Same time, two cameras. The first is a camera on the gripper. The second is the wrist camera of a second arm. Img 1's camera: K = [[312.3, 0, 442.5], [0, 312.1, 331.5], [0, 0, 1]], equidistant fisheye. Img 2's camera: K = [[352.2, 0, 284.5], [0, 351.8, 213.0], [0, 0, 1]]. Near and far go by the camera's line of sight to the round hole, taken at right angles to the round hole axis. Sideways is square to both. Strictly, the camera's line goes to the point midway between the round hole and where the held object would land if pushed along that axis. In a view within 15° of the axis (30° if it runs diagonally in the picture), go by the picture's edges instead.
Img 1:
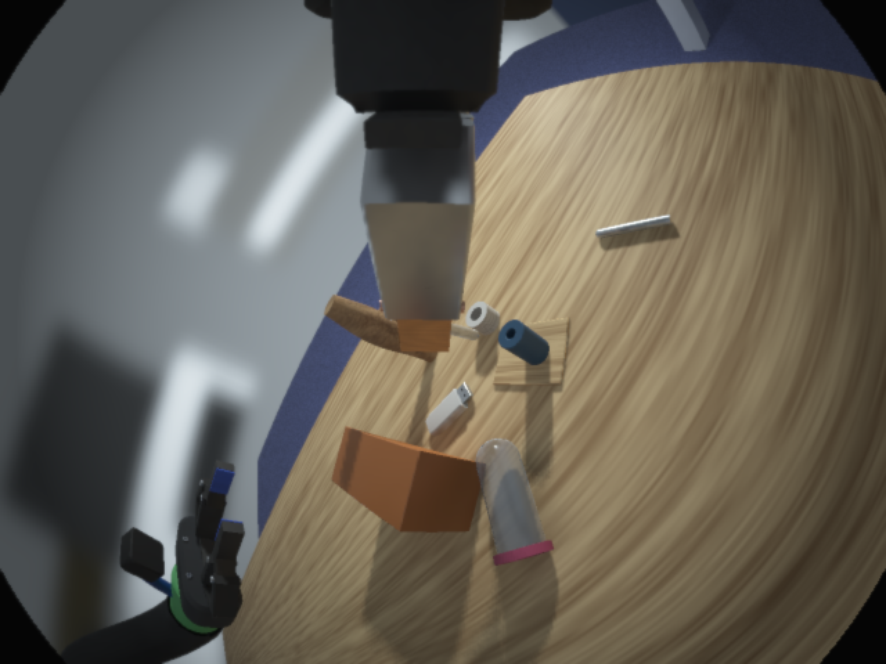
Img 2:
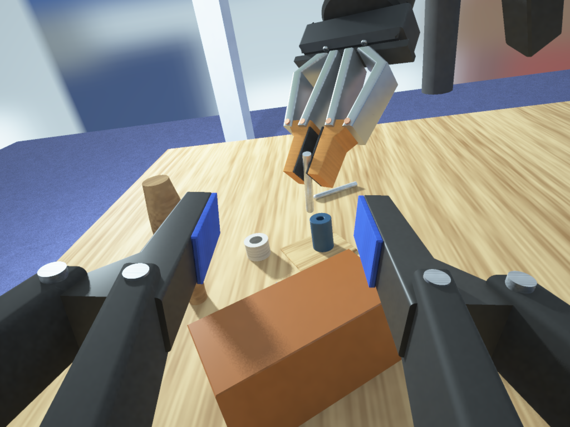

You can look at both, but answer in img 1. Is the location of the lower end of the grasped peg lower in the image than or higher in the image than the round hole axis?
lower
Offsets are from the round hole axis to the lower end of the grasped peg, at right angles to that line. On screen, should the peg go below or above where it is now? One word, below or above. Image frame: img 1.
above
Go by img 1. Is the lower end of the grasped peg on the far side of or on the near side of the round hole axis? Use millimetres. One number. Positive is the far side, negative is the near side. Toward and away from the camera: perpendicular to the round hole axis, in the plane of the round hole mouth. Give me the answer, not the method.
7.8
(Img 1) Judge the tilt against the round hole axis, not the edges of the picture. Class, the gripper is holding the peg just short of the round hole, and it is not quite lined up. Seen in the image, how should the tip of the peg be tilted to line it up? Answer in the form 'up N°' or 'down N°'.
down 11°
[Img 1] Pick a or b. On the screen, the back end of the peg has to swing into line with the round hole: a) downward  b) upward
b
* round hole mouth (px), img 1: (510, 333)
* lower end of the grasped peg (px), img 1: (477, 336)
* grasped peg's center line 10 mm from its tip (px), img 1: (464, 332)
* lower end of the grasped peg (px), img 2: (310, 212)
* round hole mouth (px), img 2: (320, 218)
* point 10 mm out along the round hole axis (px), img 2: (319, 208)
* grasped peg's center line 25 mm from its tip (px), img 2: (308, 188)
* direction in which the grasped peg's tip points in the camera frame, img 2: [0.09, 0.74, 0.66]
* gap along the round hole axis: 13.8 mm
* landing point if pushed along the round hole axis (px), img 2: (311, 226)
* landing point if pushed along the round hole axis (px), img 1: (492, 345)
